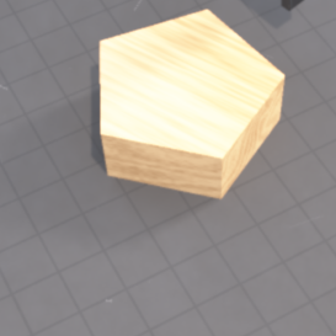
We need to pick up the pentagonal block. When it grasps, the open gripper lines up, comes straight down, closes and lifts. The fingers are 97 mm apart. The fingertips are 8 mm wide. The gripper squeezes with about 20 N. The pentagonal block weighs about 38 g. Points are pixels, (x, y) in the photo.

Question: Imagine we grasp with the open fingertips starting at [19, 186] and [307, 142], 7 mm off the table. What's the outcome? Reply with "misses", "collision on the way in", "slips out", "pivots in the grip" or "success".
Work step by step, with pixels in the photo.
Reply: Way in: clear.
The fingers overlap it by 16 mm from their tips.
They meet a corner or a slope.
That's too steep for friction to hold.
Answer: slips out
